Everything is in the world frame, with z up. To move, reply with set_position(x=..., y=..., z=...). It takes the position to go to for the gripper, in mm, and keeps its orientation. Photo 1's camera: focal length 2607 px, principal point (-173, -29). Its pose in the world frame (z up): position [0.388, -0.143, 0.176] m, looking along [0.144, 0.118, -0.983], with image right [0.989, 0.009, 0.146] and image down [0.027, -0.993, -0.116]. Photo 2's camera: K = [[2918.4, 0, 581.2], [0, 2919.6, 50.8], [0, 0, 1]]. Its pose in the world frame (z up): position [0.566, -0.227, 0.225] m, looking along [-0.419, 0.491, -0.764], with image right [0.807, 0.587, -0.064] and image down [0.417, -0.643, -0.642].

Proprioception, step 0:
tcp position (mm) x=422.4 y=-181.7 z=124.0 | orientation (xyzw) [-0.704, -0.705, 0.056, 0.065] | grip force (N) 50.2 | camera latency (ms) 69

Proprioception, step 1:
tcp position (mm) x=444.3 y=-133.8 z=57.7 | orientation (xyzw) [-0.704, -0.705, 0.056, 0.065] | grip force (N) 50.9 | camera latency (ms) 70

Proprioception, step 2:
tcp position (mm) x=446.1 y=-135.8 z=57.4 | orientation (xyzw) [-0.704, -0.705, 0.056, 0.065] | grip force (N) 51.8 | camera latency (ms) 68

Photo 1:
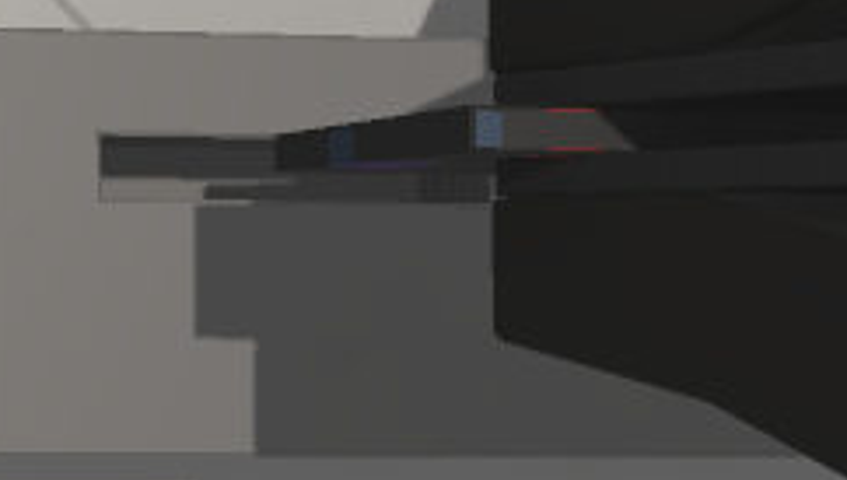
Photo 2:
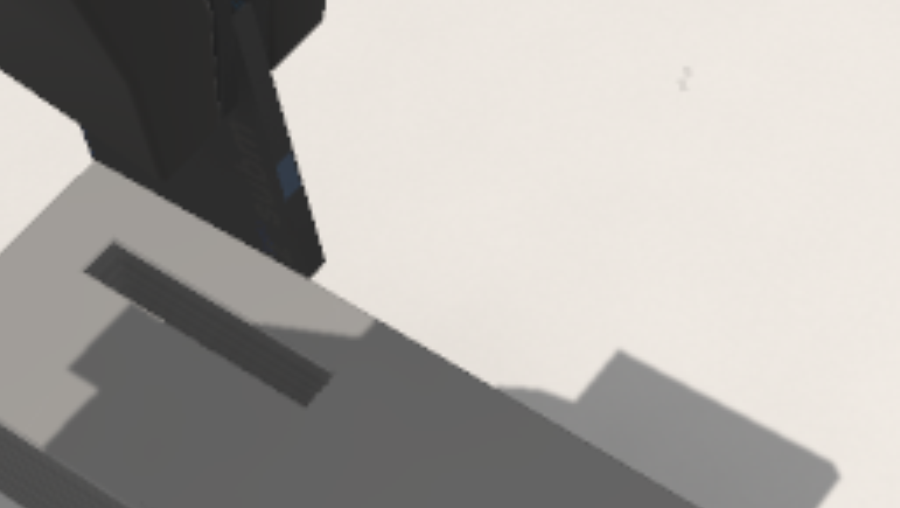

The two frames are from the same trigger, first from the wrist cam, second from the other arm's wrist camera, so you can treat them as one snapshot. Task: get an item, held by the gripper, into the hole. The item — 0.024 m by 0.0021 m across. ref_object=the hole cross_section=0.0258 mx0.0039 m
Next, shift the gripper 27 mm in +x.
set_position(x=473.1, y=-135.8, z=57.4)
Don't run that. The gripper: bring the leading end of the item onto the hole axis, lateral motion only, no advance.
set_position(x=441.9, y=-135.8, z=57.4)
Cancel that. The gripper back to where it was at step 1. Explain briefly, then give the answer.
Now at x=446.1 y=-135.8 z=57.4
Move by x=-1.8 y=2.0 z=0.3
x: 446.1 - 1.8 = 444.3
y: -135.8 + 2.0 = -133.8
z: 57.4 + 0.3 = 57.7
=> set_position(x=444.3, y=-133.8, z=57.7)
